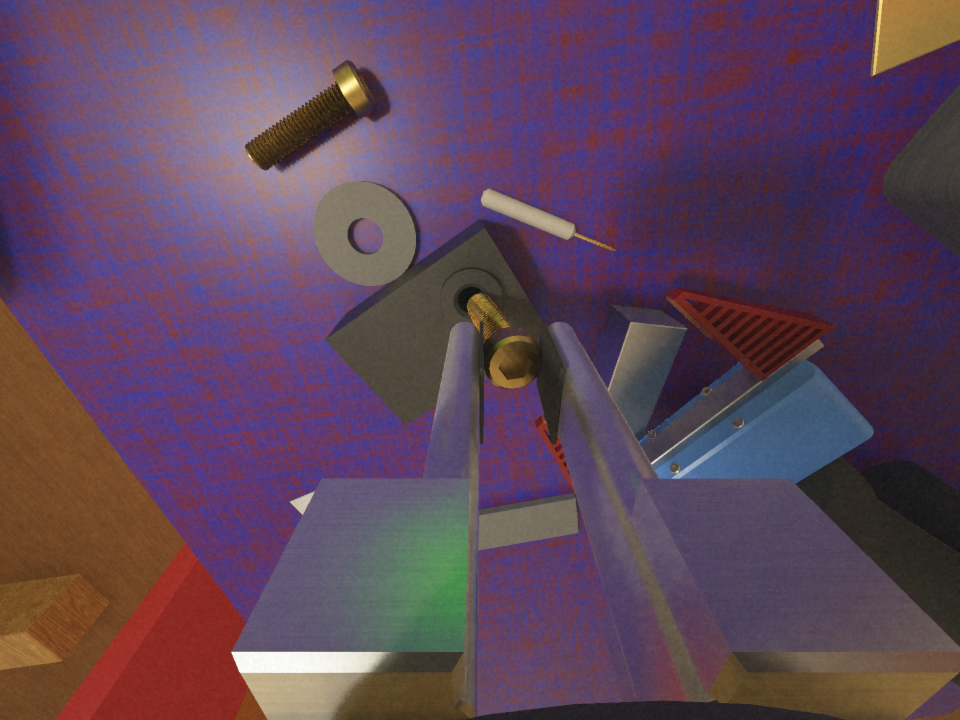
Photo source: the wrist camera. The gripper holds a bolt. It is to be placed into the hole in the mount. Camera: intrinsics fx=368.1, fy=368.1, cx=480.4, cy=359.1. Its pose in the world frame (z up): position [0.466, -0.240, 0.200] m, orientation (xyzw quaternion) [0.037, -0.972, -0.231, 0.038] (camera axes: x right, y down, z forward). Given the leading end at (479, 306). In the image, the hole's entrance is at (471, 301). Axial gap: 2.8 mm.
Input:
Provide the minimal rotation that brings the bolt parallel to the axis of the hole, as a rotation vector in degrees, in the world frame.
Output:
[-1, 8, 0]
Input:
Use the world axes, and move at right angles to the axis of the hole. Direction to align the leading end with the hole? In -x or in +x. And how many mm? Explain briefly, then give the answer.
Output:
Move right ≈ -3.2 mm, along [-0.98, -0.22, 0.00]
Move away from the camera ≈ -1.6 mm, along [-0.22, 0.98, 0.00]
x: -3.2 × -0.98 + -1.6 × -0.22 = 3.5 mm
=> +x, 3.5 mm
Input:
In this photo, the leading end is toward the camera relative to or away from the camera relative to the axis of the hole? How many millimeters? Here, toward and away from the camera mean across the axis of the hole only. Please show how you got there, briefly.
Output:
Leading end at (479, 306), hole at (471, 301)
Gap along the axis ≈ 2.8 mm
Pushed straight in, it lands at (479, 304)
Its miss has a component of 3.4 px away from the camera
Scale that way ≈ 2.15 px/mm
Offset = 3.4 / 2.15 = 1.6 mm
=> away, 1.6 mm
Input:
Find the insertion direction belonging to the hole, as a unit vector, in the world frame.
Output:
[0.00, 0.00, -1.00]
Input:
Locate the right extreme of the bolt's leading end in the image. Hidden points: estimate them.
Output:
(492, 303)
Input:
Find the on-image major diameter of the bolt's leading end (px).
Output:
26 px
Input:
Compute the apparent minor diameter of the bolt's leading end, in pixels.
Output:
24 px
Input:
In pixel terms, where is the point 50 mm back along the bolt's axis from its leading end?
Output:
(509, 354)
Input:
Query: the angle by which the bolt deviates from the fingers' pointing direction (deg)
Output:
11°
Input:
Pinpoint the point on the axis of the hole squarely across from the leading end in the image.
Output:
(472, 303)
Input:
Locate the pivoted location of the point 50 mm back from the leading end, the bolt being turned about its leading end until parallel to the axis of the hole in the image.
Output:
(488, 356)
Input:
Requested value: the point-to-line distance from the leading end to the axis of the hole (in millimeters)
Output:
3.6 mm
